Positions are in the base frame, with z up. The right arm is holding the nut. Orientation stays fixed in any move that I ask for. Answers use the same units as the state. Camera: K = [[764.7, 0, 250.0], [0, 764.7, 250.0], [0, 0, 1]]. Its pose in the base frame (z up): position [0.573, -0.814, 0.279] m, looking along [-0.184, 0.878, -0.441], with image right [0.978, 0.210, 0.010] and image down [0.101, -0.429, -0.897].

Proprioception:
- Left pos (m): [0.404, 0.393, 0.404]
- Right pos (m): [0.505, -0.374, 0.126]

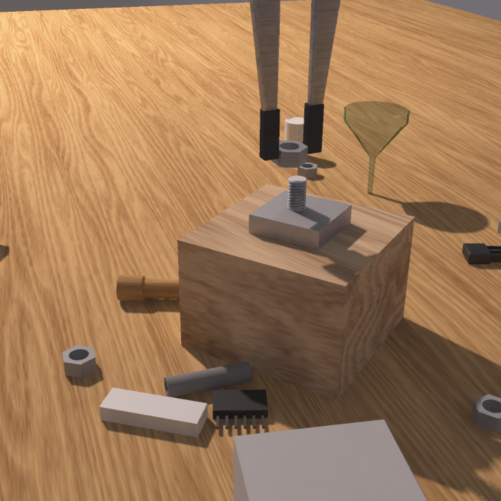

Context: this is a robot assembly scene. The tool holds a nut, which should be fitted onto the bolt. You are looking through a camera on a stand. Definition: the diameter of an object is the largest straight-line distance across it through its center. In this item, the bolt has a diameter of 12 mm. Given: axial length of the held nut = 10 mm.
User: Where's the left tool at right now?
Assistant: [0.404, 0.393, 0.404]
